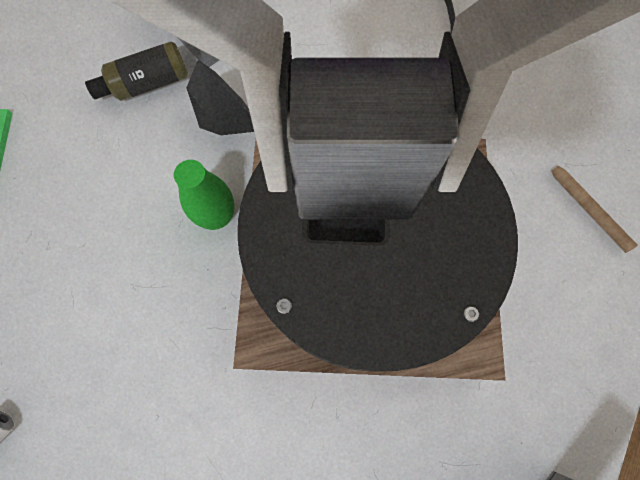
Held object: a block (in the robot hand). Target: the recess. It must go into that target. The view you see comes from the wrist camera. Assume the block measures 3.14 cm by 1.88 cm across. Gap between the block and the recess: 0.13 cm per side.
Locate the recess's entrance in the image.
[346, 216]

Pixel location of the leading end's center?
[354, 188]

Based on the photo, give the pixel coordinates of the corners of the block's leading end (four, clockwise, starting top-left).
[300, 159], [407, 159], [411, 218], [299, 218]

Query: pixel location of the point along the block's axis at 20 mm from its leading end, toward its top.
[361, 152]

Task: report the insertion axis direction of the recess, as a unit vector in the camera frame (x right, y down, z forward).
[0.00, 0.29, 0.96]

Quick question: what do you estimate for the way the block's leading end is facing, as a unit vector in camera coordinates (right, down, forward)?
[0.00, 0.29, 0.96]

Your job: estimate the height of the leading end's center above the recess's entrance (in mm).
65

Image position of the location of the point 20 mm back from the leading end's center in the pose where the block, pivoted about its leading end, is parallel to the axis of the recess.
[361, 152]

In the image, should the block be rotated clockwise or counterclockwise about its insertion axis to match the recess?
clockwise

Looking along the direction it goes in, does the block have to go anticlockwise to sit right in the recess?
No

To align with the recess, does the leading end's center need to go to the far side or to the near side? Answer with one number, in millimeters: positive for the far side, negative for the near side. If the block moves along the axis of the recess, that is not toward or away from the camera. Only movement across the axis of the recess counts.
16
